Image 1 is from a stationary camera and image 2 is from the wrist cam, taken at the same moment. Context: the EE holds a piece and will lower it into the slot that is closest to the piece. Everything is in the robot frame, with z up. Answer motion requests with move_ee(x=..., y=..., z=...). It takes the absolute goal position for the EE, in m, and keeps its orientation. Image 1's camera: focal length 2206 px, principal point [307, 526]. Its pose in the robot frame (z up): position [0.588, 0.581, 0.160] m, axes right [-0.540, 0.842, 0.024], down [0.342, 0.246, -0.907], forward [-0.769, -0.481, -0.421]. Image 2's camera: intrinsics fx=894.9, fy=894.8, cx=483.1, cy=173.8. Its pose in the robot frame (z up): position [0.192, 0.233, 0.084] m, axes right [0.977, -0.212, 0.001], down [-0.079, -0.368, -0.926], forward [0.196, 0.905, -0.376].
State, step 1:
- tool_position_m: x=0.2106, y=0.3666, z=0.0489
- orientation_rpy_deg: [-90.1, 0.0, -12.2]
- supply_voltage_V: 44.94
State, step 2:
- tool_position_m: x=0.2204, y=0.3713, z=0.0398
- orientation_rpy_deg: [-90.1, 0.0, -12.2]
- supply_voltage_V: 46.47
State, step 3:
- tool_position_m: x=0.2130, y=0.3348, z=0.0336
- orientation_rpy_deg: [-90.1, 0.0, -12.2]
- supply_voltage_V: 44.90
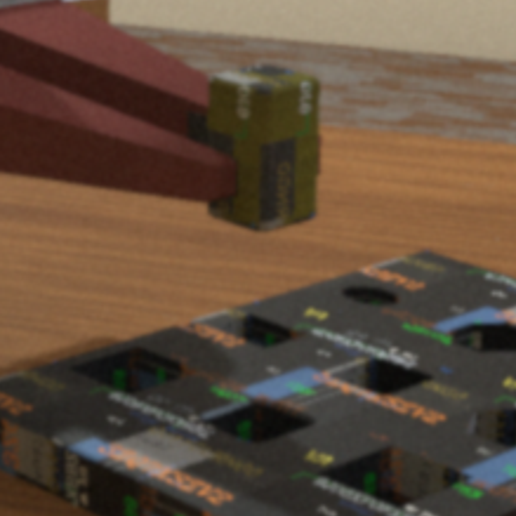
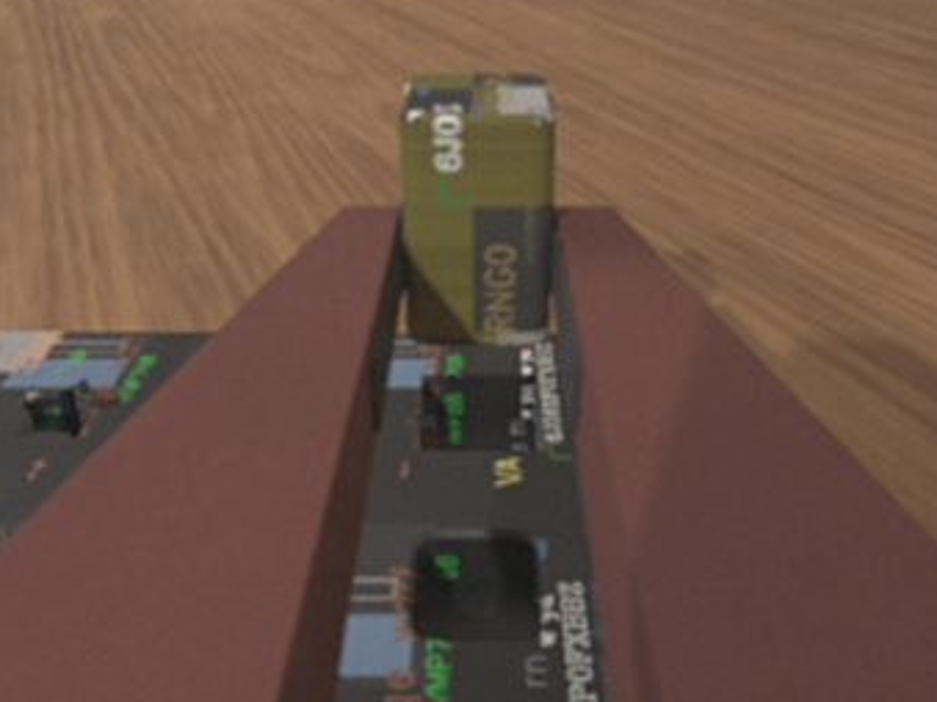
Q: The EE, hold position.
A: move_ee(x=0.2130, y=0.3348, z=0.0336)

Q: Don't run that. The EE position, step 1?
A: x=0.2106, y=0.3666, z=0.0489

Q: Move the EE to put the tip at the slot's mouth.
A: move_ee(x=0.2127, y=0.3343, z=-0.0127)
